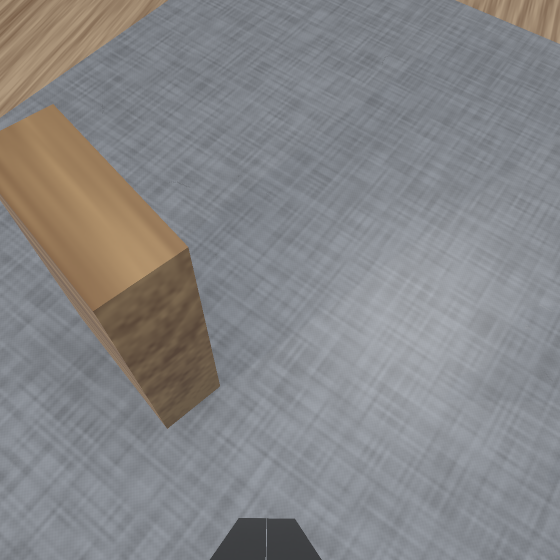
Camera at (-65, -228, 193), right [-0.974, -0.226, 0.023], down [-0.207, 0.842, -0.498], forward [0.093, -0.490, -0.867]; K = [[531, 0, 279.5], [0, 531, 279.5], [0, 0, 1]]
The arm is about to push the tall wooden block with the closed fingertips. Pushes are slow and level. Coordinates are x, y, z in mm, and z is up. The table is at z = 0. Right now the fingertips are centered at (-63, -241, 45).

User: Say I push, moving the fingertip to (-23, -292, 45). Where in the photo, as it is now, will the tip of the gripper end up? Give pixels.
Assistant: (180, 316)

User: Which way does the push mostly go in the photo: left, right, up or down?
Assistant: up

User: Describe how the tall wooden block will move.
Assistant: It slides, and turns counterclockwise by about 10° (seen from above).
